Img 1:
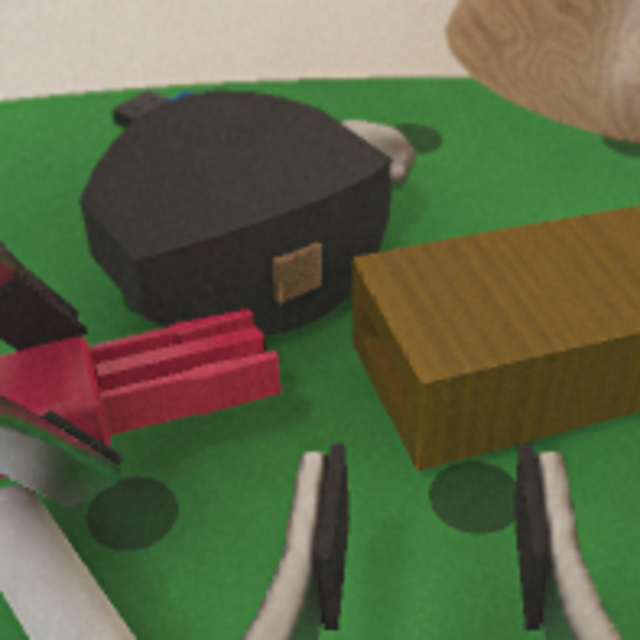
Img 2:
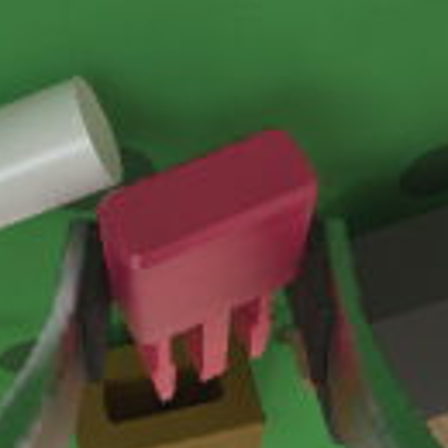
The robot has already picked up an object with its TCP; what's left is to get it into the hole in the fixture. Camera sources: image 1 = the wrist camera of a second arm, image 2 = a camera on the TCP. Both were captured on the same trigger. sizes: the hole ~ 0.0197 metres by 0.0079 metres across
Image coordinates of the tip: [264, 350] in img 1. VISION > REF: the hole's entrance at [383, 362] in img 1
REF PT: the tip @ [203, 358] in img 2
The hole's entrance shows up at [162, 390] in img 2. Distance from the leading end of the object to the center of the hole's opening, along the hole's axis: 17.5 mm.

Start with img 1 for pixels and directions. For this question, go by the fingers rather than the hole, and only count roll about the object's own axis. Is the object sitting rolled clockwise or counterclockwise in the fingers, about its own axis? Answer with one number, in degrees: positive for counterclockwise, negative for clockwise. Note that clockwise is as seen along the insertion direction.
26

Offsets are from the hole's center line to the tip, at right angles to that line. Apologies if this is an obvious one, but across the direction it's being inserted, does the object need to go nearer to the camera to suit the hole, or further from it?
nearer

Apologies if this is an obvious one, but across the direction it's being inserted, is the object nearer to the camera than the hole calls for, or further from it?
further

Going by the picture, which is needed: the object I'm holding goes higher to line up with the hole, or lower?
lower

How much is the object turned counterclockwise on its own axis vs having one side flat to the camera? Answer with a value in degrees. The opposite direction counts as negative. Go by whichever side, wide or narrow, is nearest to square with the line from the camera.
-30

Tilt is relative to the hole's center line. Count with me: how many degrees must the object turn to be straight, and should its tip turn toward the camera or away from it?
2 degrees, toward the camera.

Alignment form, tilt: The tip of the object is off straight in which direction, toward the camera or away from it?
The tip is off straight by 2° away from the camera.

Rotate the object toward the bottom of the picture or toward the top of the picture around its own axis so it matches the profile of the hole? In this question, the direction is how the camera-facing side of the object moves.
down

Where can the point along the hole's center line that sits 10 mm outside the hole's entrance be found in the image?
[322, 376]

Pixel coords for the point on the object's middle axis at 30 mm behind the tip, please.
[75, 395]

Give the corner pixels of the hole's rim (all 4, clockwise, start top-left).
[362, 304], [406, 385], [404, 422], [362, 341]

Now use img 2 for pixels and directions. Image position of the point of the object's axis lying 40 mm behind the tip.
[207, 231]

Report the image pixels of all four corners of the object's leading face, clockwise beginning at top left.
[143, 362], [242, 317], [262, 354], [162, 401]

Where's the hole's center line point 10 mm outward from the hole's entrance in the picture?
[161, 367]

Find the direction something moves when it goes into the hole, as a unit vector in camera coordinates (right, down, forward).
[-0.03, 0.49, 0.87]

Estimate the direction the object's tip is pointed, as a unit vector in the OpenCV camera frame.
[-0.02, 0.46, 0.89]

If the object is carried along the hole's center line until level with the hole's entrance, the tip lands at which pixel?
[200, 398]

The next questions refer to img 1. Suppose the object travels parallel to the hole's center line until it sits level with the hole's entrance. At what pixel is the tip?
[370, 325]

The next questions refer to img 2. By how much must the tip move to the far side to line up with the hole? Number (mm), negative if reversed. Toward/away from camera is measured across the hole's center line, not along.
1

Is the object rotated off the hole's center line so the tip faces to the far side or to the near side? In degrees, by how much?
far side, 2°

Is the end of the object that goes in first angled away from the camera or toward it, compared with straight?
away
